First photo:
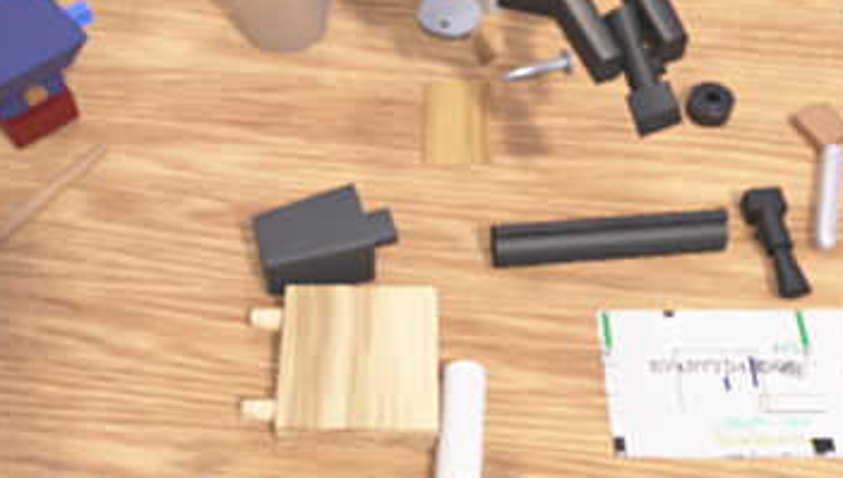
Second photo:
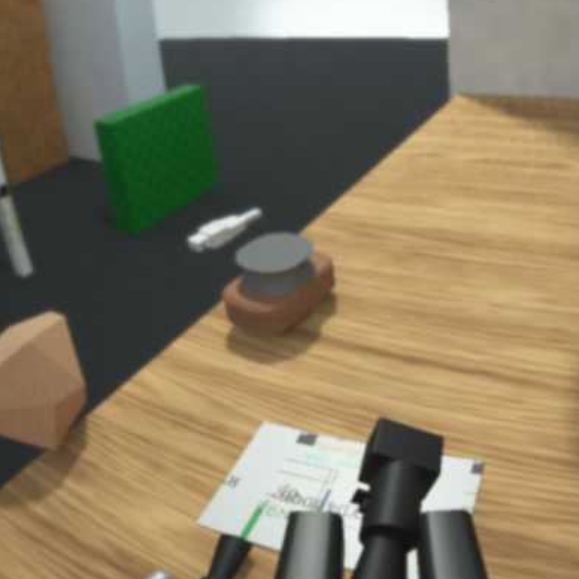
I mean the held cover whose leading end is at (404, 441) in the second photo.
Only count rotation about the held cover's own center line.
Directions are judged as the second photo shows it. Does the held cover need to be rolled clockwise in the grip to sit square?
No

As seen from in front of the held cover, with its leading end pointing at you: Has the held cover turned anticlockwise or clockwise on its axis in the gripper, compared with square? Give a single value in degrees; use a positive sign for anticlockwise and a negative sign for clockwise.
19

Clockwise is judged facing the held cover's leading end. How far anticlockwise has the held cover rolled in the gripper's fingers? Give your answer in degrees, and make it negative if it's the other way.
19
